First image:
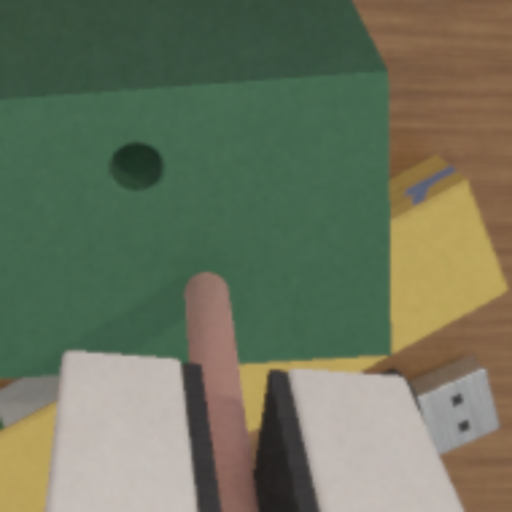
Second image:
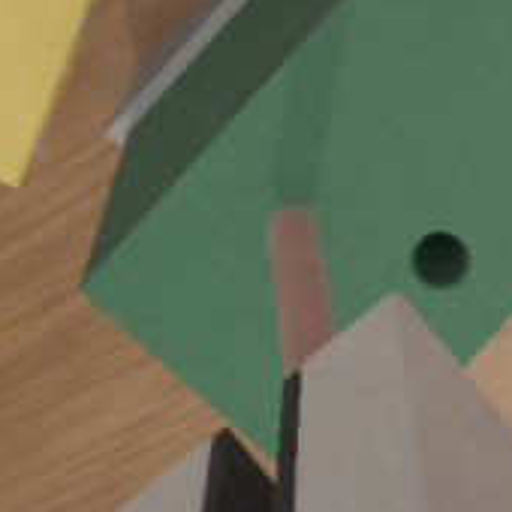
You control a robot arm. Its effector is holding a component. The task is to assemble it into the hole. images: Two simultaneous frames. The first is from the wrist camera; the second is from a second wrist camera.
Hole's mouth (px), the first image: (136, 168)
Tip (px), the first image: (206, 292)
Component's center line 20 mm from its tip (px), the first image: (214, 372)
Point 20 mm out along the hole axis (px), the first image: (144, 256)
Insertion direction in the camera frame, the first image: [0.05, -0.36, 0.93]
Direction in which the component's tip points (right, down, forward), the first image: [0.09, -0.24, 0.97]
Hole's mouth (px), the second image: (440, 260)
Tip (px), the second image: (290, 228)
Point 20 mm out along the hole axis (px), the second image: (451, 368)
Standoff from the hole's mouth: 0.3 cm
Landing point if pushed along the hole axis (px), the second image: (291, 215)
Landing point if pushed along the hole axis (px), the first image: (204, 280)

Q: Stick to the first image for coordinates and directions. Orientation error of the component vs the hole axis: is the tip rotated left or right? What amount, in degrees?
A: 1° right

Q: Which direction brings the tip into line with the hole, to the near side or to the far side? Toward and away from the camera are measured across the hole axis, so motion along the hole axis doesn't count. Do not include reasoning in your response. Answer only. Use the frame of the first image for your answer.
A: Near side

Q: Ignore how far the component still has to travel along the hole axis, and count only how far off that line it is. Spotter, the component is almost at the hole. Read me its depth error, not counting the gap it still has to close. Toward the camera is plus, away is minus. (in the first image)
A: -15 mm

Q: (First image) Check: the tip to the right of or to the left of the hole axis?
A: Right

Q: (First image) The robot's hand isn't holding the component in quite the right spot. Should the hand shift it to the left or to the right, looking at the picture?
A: It should shift it to the left.

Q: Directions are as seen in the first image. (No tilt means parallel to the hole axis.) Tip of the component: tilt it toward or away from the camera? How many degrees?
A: Toward, 7°

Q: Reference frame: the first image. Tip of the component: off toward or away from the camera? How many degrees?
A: Away, 7°

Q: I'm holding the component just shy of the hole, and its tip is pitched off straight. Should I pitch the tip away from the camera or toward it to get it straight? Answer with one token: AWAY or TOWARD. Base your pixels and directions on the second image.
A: AWAY

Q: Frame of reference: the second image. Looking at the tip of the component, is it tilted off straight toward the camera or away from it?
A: Toward
